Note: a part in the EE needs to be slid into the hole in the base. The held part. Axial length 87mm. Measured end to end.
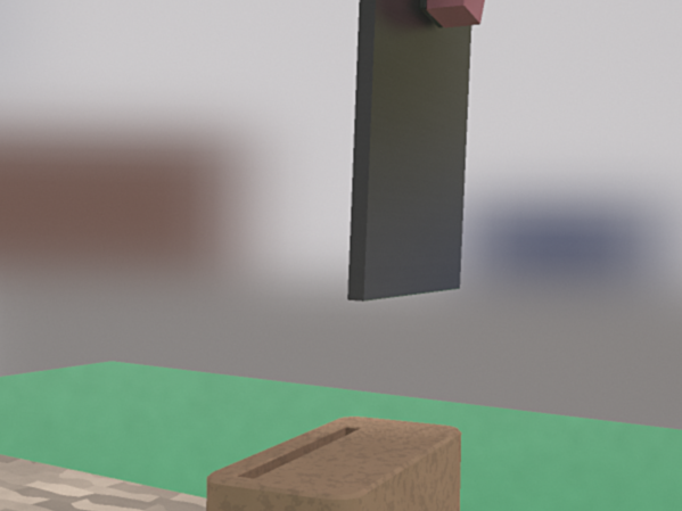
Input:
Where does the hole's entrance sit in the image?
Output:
[304, 448]
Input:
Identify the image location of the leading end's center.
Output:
[409, 293]
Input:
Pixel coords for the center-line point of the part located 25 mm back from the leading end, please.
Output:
[414, 193]
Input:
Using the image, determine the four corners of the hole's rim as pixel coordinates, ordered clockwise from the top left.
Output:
[234, 475], [345, 425], [361, 427], [253, 478]
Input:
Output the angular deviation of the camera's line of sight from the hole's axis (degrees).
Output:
78
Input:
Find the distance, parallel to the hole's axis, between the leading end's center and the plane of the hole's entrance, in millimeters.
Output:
40.2 mm
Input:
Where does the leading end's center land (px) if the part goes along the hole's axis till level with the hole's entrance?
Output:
[406, 454]
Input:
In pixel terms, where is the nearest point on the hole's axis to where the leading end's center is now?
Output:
[307, 291]
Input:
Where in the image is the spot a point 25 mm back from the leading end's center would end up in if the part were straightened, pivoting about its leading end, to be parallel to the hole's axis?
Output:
[411, 193]
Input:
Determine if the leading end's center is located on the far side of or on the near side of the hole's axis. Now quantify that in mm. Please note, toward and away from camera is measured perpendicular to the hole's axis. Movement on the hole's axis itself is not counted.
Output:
2.4 mm to the near side
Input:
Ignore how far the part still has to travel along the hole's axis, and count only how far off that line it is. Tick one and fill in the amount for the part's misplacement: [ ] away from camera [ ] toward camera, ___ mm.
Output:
Toward camera, 2.4 mm
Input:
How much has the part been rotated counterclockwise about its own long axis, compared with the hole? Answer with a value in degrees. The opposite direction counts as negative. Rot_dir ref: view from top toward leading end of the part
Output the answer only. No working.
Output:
-3
